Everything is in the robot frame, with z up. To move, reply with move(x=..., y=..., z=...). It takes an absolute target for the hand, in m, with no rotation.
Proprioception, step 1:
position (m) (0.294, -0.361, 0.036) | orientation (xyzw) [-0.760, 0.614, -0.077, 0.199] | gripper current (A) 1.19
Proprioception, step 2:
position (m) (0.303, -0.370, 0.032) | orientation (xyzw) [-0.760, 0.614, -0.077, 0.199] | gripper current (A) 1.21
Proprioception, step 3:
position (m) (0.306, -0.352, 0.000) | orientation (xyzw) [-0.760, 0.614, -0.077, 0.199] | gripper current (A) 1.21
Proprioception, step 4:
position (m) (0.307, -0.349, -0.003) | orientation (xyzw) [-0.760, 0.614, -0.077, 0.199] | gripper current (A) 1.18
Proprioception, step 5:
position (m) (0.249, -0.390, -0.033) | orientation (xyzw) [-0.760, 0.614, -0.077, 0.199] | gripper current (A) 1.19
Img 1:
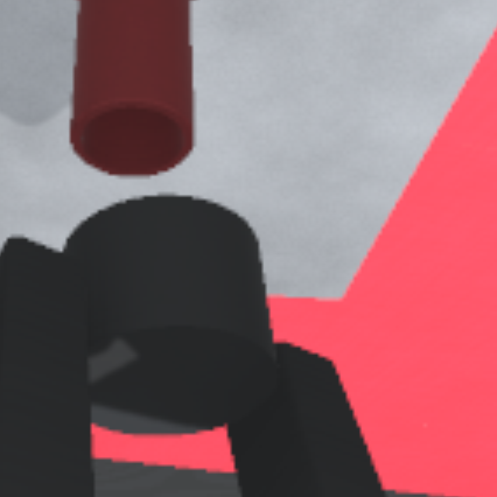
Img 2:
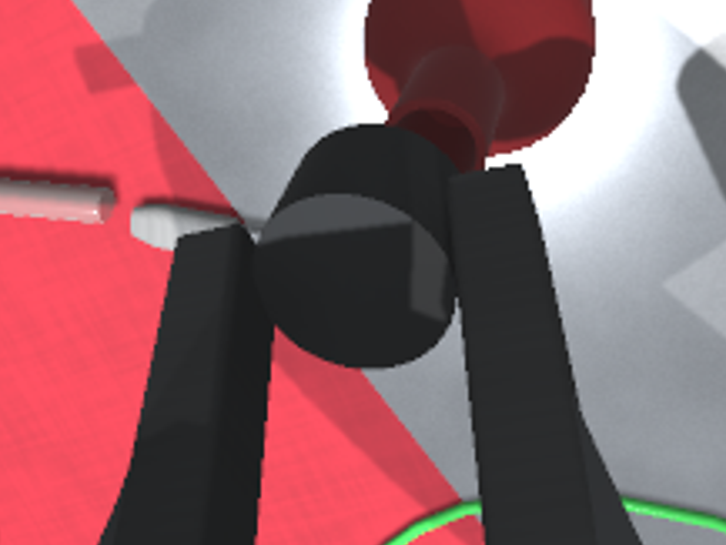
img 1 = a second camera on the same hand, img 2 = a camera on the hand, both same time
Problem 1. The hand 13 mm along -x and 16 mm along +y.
move(x=0.236, y=-0.374, z=-0.033)
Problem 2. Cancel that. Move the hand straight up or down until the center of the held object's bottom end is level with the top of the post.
move(x=0.249, y=-0.390, z=-0.045)
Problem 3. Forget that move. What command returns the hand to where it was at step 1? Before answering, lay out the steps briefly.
Now at (0.249, -0.390, -0.033)
Move by (0.045, 0.029, 0.069)
x: 0.249 + 0.045 = 0.294
y: -0.390 + 0.029 = -0.361
z: -0.033 + 0.069 = 0.036
Final answer: move(x=0.294, y=-0.361, z=0.036)
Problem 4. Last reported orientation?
[-0.760, 0.614, -0.077, 0.199]
